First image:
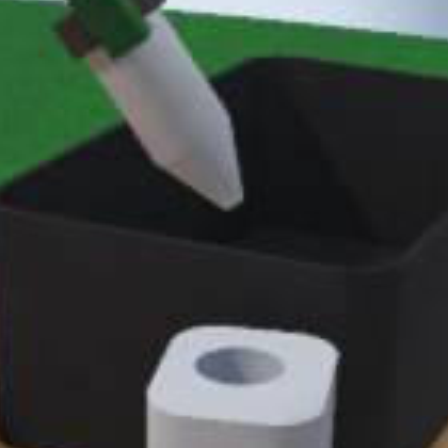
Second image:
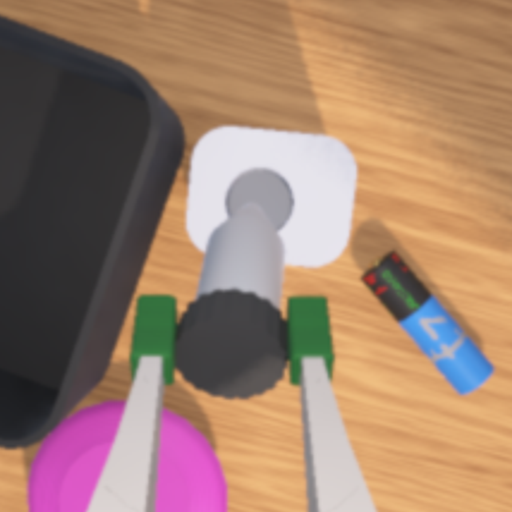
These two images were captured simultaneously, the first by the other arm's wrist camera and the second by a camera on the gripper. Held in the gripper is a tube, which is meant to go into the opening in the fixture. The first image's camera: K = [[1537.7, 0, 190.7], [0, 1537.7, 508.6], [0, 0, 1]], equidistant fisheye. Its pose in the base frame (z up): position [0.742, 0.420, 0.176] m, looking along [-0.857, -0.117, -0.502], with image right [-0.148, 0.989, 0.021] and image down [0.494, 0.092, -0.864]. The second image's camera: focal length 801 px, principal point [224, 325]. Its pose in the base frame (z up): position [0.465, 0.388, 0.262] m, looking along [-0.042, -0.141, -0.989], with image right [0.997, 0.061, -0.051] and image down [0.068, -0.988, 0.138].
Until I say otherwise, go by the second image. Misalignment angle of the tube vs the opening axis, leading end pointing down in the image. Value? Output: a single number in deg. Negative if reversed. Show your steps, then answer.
Leading end at [251, 210]
30 mm back along its center line: [238, 297]
If it were straight, that would be at [248, 209]
The difference has a component of 88.6 px down in the image
At about 5.23 px/mm, that's 88.6 / 5.23 = 16.9 mm
Its top leans asin(16.9 / 30) = 34° that way, so its leading end points up in the image
=> -34
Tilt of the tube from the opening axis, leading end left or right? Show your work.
Leading end at [251, 210]
30 mm back along its center line: [238, 297]
If it were straight, that would be at [248, 209]
The difference has a component of 10.5 px left
At about 5.22 px/mm, that's 10.5 / 5.22 = 2.0 mm
Its top leans asin(2.0 / 30) = 4° that way, so its leading end points right
=> right
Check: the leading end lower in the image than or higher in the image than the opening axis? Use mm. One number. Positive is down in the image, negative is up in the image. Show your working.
Leading end at [251, 210], opening at [259, 202]
Gap along the axis ≈ 33.6 mm
Pushed straight in, it lands at [253, 211]
Its miss has a component of 8.8 px down in the image
Scale that way ≈ 3.81 px/mm
Offset = 8.8 / 3.81 = 2.3 mm
=> 2.3
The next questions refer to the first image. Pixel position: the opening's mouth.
[239, 365]
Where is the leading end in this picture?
[234, 204]
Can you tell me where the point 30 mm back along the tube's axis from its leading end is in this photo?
[149, 73]
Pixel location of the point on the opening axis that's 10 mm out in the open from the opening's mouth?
[241, 320]
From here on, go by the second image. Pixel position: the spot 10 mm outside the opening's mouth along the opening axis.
[259, 201]
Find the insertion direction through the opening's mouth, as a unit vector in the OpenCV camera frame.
[0.05, -0.14, 0.99]
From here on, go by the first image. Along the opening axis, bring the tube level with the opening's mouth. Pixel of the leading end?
[228, 362]
